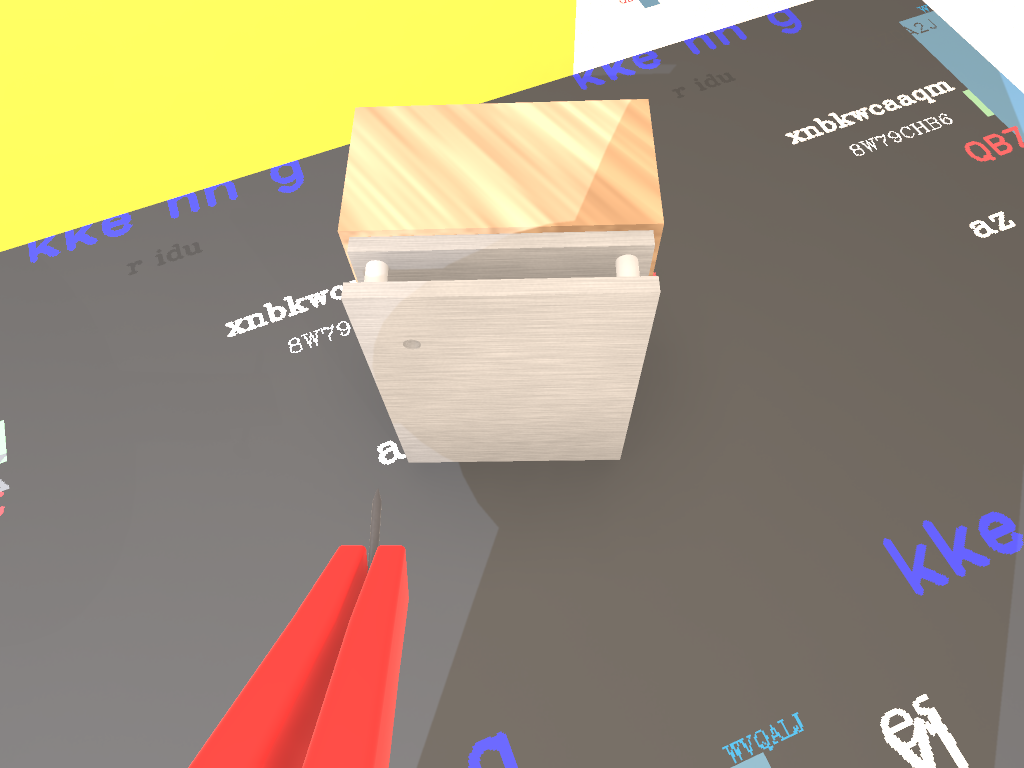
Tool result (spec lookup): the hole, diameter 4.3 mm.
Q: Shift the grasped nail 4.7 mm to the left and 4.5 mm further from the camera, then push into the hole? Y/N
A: No. That move goes the wrong way. Tilt the grasped nail's tail end 3° further from the camera, pivoting on its leading end. Shift the grasped nail 4.7 mm to the right and 4.5 mm further from the camera. Then push it straight in.

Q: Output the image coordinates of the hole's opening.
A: (411, 344)

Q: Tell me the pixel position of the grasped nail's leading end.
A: (377, 488)

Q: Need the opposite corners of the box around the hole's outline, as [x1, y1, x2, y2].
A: [402, 339, 421, 349]

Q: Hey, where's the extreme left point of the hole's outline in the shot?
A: (402, 343)

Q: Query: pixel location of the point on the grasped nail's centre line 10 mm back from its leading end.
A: (374, 536)

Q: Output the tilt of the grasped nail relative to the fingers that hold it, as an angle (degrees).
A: 41°

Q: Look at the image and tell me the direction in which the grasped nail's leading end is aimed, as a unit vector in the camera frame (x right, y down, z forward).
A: [-0.03, -0.86, 0.51]

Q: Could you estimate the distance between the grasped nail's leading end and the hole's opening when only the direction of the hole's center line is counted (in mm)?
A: 37.2 mm
